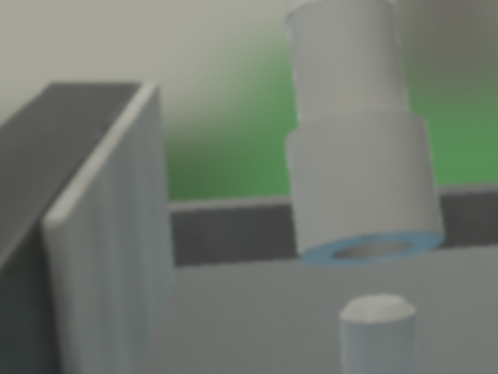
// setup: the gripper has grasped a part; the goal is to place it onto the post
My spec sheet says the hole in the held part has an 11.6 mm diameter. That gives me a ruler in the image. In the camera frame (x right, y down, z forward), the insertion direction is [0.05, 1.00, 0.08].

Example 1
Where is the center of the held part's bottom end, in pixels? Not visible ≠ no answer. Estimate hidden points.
(372, 250)
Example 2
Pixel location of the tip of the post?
(376, 300)
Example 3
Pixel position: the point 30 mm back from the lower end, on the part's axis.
(345, 52)
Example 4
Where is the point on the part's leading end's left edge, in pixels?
(299, 260)
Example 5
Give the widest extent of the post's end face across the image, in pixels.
51 px
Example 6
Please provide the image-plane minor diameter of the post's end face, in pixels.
11 px
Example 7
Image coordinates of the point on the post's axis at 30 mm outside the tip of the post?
(365, 88)
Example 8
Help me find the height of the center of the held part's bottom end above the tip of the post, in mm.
7.2 mm
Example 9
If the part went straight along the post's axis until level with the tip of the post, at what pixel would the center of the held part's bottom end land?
(375, 300)
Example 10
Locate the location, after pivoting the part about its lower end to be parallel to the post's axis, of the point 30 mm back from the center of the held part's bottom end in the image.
(360, 36)
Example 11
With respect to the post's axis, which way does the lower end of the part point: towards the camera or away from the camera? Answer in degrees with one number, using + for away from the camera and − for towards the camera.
-21
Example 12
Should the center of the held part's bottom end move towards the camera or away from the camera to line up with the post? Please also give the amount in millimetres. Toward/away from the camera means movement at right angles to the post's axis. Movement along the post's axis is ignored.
Towards, 0.1 mm
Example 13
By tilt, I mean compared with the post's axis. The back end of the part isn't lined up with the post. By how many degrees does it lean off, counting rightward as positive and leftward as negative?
-5°
